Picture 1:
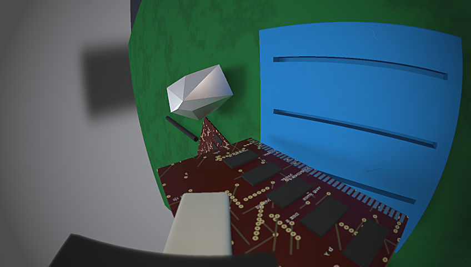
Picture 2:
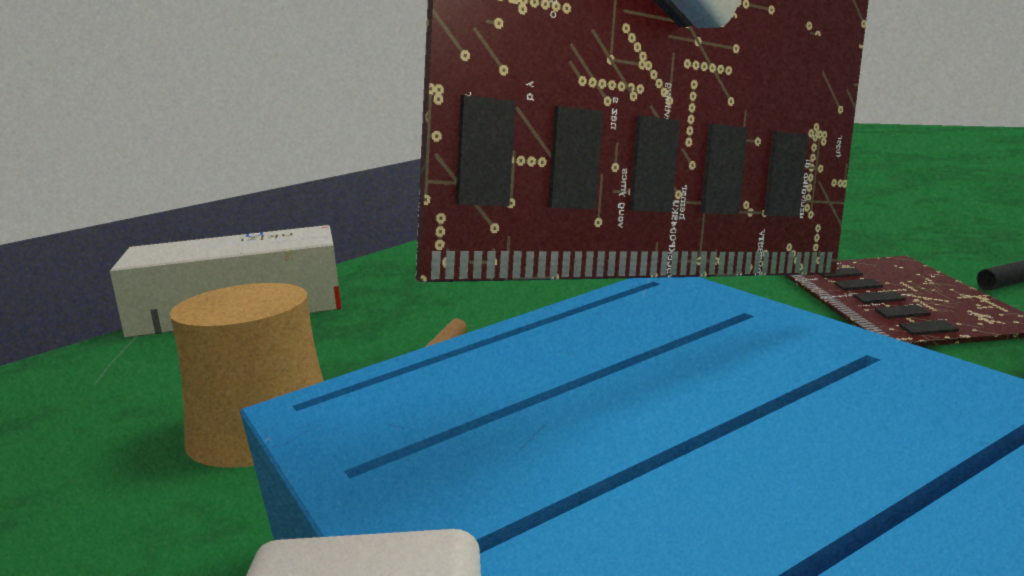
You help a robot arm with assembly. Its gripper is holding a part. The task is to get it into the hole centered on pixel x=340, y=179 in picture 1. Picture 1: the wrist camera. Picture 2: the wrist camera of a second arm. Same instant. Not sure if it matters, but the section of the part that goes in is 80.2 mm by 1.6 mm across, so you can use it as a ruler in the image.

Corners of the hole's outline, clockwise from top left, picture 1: [273, 155], [414, 199], [412, 204], [272, 159]
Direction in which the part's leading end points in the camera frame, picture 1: [0.85, -0.27, 0.45]
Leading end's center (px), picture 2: [659, 277]
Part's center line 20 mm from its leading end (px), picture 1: [273, 193]
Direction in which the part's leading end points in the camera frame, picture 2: [-0.06, 0.99, 0.14]
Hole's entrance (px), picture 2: [575, 383]
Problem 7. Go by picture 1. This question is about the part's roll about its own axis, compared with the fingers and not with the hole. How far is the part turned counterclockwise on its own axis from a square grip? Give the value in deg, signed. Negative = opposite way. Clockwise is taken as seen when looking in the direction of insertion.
-1
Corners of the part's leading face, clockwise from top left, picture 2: [428, 280], [821, 273], [828, 274], [433, 282]
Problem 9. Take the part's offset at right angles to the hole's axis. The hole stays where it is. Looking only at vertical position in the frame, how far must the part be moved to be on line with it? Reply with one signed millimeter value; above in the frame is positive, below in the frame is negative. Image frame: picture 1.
-11.3 mm
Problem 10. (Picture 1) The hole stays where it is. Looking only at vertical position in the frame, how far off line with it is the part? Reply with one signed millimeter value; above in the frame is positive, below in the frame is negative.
+11.3 mm
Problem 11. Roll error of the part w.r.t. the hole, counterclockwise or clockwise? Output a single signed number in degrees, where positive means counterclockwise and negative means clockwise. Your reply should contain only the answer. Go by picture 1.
0
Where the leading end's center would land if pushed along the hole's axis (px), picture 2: [666, 388]
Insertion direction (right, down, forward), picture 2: [0.12, 0.93, 0.34]
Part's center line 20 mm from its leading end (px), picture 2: [671, 144]
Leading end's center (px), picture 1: [312, 169]
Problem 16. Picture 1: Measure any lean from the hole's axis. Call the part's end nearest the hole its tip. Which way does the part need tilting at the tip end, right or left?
Left
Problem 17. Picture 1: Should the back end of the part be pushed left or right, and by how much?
Right, 14°
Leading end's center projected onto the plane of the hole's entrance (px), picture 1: [326, 152]
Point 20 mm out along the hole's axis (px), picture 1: [327, 203]
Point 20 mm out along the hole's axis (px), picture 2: [564, 271]
